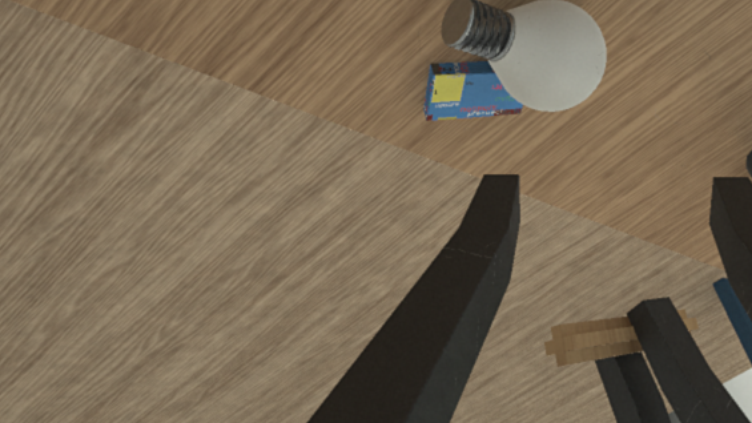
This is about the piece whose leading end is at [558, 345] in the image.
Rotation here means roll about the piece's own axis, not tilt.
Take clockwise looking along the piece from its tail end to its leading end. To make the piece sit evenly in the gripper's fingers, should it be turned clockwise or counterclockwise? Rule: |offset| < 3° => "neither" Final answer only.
clockwise
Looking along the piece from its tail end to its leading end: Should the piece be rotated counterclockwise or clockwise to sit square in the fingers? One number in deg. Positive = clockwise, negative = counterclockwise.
+17
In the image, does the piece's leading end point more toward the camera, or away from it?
toward
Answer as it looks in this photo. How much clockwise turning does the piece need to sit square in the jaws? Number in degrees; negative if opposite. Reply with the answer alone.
-17
